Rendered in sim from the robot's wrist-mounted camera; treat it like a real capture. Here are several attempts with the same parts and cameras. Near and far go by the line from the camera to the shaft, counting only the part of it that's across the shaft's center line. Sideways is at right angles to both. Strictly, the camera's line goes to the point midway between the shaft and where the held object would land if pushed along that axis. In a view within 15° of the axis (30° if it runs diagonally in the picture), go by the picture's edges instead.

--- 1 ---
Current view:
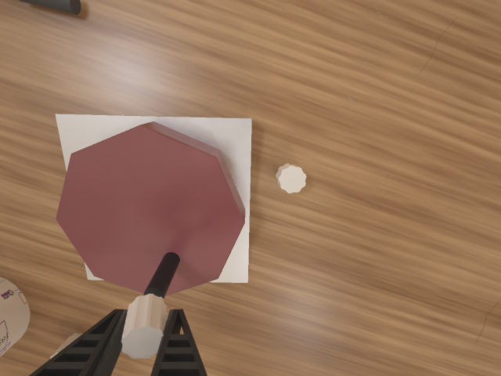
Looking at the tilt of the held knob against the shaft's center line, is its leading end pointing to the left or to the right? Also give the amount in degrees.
left, 14°
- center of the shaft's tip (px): (154, 295)

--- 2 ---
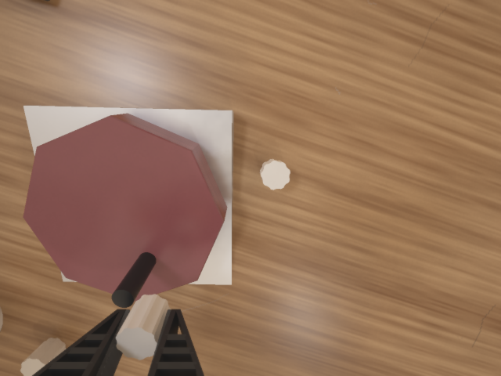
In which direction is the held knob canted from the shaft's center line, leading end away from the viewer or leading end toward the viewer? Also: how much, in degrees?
0°
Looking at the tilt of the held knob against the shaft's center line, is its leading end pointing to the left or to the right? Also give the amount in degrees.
0°
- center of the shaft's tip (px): (122, 298)
